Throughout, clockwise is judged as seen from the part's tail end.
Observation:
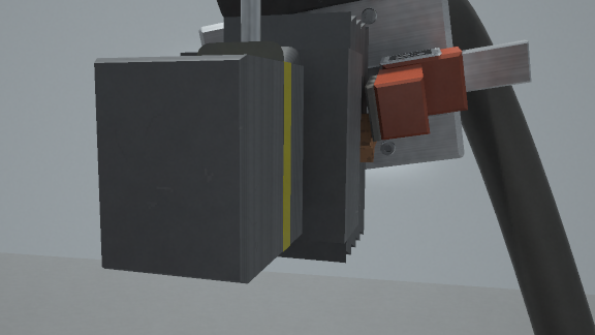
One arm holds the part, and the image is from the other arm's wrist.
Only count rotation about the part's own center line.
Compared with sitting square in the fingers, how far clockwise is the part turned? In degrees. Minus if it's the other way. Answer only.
-8.9
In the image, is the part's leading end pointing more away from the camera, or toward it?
toward
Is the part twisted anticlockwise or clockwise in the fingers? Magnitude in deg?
8.9° anticlockwise
